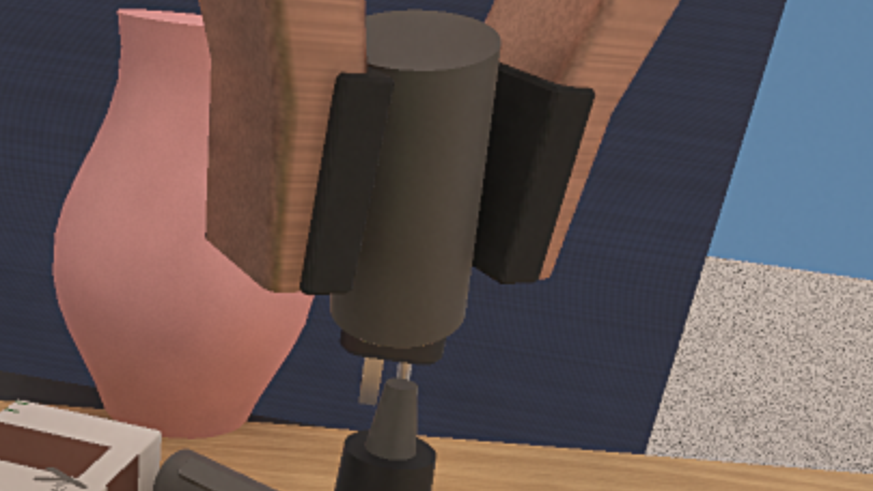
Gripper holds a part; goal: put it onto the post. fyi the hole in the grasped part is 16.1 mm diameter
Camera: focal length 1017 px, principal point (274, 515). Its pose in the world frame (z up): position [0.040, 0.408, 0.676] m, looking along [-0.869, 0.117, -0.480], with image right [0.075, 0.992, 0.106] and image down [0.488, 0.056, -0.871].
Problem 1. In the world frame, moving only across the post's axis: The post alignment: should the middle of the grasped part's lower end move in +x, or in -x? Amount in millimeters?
-x, 1.6 mm
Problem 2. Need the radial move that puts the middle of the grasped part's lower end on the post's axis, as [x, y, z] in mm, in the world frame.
[-1.6, 2.9, 0.0]
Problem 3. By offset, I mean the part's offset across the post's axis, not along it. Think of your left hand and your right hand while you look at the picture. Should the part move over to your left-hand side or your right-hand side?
It should move over to the right-hand side.
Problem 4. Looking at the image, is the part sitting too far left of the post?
Yes
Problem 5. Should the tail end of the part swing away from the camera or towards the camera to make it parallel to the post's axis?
Away
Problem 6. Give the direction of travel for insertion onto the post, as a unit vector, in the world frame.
[0.00, 0.00, -1.00]
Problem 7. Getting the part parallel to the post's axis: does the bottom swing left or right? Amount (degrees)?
Left, 4.2°
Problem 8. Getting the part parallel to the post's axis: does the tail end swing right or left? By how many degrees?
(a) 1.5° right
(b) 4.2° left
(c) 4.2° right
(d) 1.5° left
c
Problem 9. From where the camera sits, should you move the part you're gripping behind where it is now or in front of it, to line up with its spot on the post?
Behind
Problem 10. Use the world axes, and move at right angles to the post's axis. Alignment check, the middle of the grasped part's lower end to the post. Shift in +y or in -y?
+y
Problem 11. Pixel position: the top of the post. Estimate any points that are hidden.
(401, 384)
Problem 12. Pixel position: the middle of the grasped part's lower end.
(397, 309)
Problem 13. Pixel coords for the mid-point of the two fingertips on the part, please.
(382, 256)
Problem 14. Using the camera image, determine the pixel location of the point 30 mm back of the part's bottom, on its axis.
(414, 89)
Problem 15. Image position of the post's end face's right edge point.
(417, 386)
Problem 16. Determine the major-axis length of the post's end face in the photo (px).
32 px
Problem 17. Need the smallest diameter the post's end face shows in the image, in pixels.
11 px
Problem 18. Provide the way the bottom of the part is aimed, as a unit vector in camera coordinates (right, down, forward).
[0.02, 0.71, 0.70]
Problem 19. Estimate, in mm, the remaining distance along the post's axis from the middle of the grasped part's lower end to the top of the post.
11.4 mm
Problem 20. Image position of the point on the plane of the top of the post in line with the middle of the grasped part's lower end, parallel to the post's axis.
(384, 386)
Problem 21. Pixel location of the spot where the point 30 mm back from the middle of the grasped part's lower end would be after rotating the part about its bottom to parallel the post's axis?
(437, 73)
